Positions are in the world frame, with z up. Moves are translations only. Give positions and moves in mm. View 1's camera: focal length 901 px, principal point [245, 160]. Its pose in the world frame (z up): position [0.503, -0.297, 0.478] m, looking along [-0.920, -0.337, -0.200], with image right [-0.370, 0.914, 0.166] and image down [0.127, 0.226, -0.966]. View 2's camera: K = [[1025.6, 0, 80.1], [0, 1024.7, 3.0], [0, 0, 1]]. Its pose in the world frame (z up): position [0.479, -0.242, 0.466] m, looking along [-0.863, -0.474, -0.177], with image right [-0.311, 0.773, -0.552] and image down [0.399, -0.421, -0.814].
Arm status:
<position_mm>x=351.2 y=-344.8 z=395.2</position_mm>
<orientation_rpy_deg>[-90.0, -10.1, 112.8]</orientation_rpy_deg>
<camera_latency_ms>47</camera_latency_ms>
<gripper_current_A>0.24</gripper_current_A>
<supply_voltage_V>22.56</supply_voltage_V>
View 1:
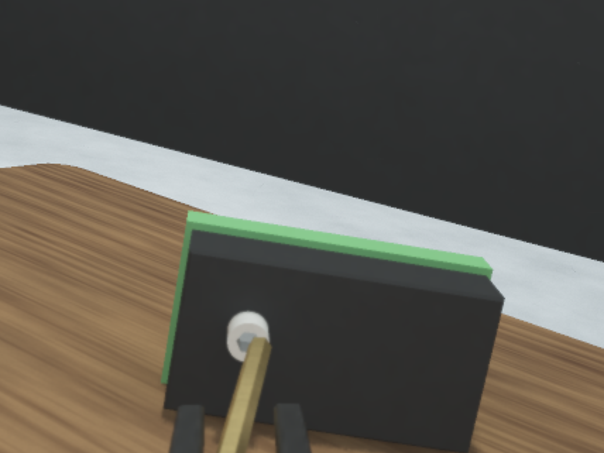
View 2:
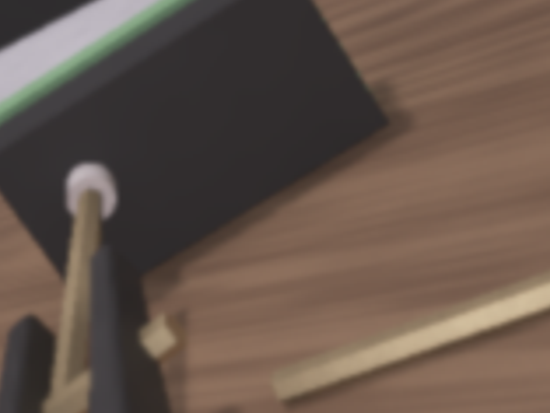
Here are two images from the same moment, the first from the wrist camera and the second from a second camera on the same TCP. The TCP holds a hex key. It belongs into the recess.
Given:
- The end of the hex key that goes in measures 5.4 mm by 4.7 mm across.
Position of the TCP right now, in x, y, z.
x=351.2 y=-344.8 z=395.2
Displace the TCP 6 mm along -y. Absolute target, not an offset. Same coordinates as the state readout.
x=351.2 y=-350.8 z=395.2
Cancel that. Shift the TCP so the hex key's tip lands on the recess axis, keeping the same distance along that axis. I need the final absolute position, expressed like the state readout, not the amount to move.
x=352.0 y=-346.7 z=391.8
